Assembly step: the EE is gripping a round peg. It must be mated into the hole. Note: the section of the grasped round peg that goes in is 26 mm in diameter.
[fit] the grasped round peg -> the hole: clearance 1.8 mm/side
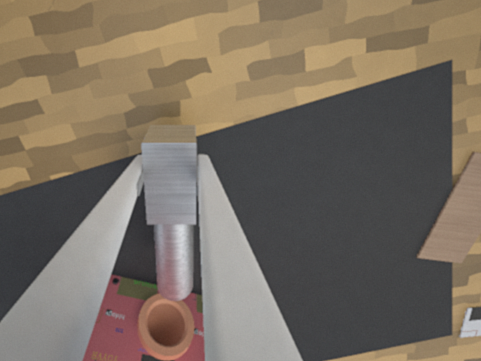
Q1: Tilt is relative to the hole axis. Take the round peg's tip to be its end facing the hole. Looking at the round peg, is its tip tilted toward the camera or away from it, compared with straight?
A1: away
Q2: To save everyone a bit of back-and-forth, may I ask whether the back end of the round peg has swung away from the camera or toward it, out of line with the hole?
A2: Toward
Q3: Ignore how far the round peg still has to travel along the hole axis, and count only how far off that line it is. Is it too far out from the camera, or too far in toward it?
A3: Too far out from the camera, 1.9 mm.
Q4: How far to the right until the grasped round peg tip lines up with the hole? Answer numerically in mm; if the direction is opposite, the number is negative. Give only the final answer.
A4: 4.5
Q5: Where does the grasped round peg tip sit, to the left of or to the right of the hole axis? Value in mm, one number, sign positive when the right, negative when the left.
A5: -4.5
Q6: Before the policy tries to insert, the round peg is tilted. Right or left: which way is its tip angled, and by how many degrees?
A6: Right, 16 degrees
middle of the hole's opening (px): x=167, y=321
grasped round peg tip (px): x=175, y=283
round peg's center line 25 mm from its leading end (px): x=174, y=256
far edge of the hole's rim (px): x=173, y=303
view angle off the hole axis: 35°
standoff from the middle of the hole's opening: 35.0 mm
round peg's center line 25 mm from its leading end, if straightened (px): x=185, y=257
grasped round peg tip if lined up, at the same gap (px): x=180, y=288
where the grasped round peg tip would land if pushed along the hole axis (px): x=162, y=315
